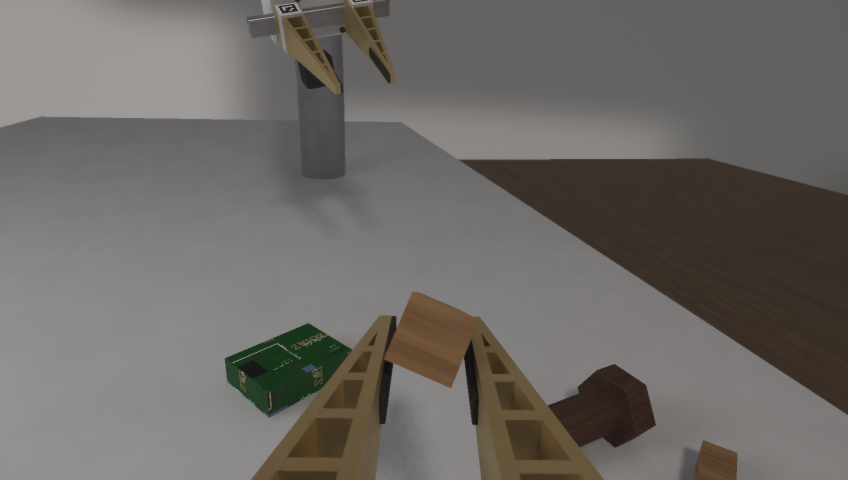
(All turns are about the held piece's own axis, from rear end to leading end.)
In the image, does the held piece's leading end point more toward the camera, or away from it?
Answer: Away

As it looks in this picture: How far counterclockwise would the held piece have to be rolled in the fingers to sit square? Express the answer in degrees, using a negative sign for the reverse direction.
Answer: +23

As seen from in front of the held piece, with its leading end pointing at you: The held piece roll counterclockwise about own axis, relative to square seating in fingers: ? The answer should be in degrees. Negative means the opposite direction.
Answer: +23

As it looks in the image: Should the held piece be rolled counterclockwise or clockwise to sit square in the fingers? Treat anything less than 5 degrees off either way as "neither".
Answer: Counterclockwise
